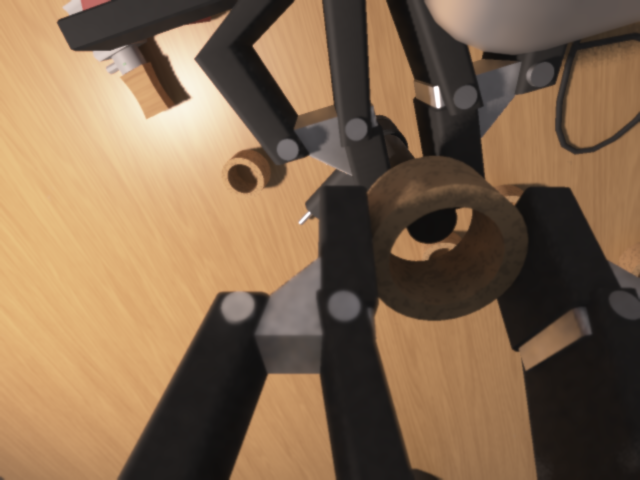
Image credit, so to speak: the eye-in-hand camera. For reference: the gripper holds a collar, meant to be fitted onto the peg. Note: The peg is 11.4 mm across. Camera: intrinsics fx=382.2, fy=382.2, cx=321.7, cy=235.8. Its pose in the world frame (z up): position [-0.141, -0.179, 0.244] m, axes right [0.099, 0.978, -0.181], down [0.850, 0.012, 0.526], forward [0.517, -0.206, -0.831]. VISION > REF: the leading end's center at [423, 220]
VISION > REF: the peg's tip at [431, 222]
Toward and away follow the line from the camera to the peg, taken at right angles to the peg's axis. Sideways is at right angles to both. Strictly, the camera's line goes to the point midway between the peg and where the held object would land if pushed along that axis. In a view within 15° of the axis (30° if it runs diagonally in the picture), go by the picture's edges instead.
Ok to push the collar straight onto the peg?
Yes. It's lined up and straight, so slide it straight on.
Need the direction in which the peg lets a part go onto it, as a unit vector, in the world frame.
[0.05, -0.21, -0.98]
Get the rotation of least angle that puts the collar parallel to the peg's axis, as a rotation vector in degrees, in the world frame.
[0, 0, 0]
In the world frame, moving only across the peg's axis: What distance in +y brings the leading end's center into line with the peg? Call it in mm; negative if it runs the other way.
1.8
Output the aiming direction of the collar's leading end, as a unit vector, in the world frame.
[0.05, -0.21, -0.98]
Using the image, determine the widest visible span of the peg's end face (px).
52 px
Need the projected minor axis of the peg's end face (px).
43 px
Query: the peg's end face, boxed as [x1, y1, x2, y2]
[406, 198, 457, 243]
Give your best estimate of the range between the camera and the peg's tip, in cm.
8.9 cm
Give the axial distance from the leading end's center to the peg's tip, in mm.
0.2 mm
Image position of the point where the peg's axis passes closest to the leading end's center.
[432, 222]
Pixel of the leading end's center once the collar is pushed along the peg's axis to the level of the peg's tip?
[423, 220]
